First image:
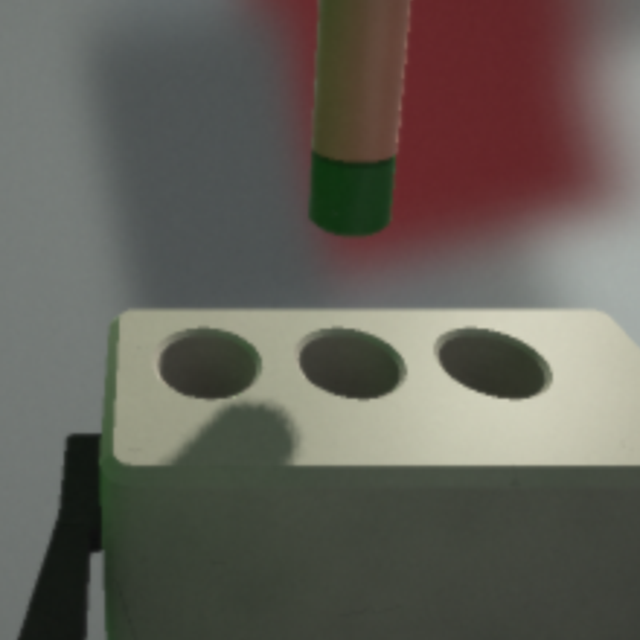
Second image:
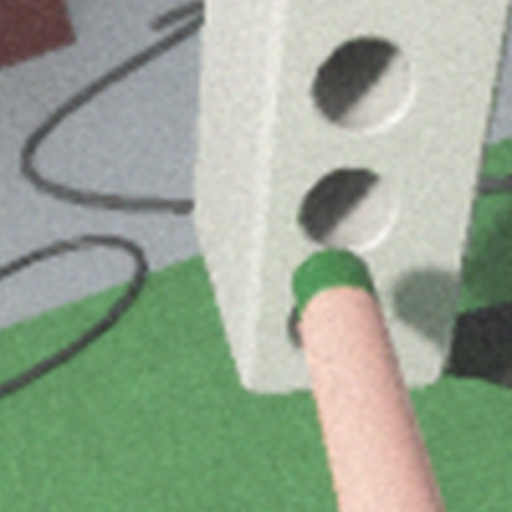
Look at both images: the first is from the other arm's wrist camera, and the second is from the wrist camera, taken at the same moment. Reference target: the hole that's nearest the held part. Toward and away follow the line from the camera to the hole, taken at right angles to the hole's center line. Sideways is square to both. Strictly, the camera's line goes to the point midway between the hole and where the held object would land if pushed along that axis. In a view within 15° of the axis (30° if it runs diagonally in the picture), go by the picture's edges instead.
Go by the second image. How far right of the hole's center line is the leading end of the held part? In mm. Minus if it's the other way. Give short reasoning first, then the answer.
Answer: Leading end at x=330, y=278, hole at x=348, y=212
Gap along the axis ≈ 20.3 mm
Pushed straight in, it lands at x=303, y=216
Its miss has a component of 43.0 px left
Scale that way ≈ 6.12 px/mm
Offset = 43.0 / 6.12 = 7.0 mm
Answer: -7.0
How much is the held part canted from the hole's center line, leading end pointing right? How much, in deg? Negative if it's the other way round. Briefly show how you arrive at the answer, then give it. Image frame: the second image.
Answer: Leading end at x=330, y=278
50 mm back along its center line: x=388, y=493
If it were straight, that would be at x=421, y=483
The difference has a component of 34.2 px left
At about 8.22 px/mm, that's 34.2 / 8.22 = 4.2 mm
Its rear end leans asin(4.2 / 50) = 5° that way, so its leading end points right
Answer: 5
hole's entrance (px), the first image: x=349, y=361
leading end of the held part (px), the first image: x=348, y=223
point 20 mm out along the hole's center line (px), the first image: x=365, y=250
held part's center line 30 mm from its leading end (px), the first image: x=362, y=26
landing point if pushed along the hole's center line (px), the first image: x=334, y=331
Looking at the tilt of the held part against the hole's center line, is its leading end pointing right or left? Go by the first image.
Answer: right
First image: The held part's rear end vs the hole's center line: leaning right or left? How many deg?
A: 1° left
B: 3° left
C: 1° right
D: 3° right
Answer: B
